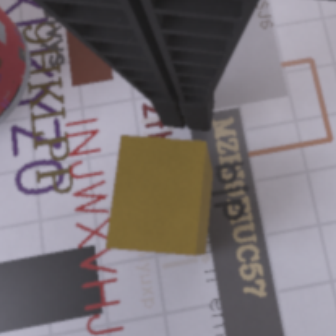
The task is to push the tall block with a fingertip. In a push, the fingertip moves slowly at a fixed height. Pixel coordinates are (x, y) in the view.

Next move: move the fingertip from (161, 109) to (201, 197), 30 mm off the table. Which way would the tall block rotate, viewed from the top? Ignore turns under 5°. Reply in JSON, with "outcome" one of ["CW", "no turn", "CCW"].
{"outcome": "CW"}
